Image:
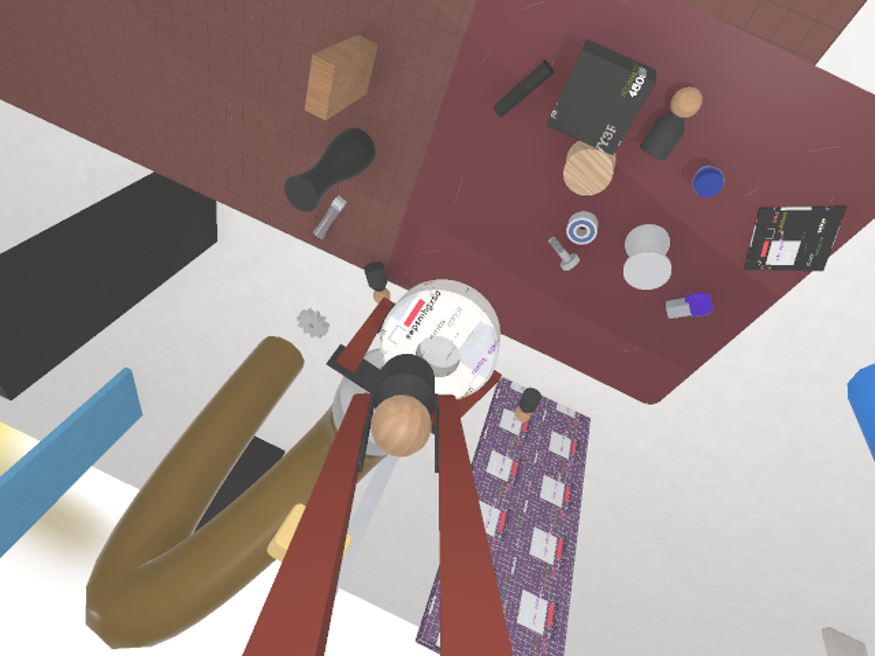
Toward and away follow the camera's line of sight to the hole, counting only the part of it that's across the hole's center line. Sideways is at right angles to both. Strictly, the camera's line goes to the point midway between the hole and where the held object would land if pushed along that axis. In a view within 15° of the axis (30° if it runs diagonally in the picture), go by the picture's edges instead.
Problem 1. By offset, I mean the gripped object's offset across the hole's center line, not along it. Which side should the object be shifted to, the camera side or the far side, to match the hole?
The far side, 11 mm.

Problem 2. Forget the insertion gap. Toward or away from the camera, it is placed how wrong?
Too much toward the camera

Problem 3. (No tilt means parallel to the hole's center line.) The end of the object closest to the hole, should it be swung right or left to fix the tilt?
It should be swung right.

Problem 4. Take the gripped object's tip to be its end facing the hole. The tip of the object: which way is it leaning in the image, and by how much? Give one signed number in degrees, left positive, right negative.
8°

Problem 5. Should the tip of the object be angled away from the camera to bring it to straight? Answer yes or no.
no

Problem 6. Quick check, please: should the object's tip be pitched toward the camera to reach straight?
Yes

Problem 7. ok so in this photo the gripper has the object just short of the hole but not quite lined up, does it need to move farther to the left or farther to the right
farther to the right
